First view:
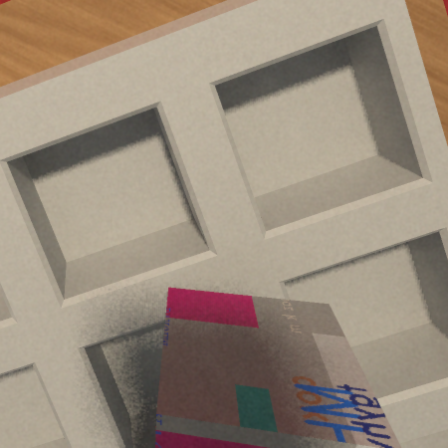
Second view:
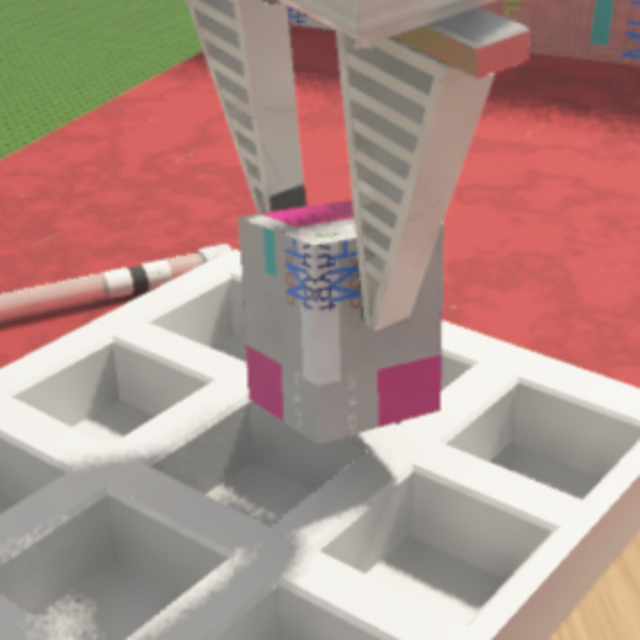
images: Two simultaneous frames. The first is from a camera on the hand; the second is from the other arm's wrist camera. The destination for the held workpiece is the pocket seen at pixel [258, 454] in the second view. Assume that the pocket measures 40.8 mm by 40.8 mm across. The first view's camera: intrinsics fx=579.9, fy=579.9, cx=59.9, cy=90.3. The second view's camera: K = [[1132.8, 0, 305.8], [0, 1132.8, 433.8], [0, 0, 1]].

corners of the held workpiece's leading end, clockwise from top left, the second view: (248, 399), (362, 371), (441, 411), (319, 444)
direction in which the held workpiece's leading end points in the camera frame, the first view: [0.22, -0.10, 0.97]

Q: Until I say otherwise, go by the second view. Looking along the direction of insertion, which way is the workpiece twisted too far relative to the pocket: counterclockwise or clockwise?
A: clockwise

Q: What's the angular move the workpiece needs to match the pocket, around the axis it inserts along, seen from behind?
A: 21.3 degrees counterclockwise
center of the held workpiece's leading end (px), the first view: (243, 367)
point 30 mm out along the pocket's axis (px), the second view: (255, 356)

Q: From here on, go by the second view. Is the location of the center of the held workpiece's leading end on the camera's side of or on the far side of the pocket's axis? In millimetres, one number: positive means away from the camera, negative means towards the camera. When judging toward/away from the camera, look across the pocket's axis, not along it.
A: 0
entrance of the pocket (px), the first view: (181, 392)
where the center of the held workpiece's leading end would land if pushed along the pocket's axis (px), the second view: (341, 454)
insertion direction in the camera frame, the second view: [0.00, 0.83, 0.56]

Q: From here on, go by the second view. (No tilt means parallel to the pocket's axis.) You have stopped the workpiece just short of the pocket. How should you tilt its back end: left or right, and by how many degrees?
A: Right, 1.7°

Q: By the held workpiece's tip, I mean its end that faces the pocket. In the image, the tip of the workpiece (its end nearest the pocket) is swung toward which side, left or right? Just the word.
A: right
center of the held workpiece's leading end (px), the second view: (342, 405)
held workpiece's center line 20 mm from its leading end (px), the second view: (341, 330)

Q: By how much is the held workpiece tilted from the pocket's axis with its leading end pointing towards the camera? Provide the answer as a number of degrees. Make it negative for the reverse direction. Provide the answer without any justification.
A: 11.2

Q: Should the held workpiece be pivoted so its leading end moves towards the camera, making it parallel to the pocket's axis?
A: no
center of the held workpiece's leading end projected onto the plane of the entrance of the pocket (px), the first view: (227, 329)
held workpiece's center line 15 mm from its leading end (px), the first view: (249, 407)

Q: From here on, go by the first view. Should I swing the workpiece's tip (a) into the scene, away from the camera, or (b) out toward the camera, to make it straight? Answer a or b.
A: b

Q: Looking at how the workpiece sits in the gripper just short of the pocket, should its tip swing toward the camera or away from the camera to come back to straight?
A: Its tip should swing 7.3° toward the camera.

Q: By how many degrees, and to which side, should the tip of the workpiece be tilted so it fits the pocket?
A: 8.6° to the left

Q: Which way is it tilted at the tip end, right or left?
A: right
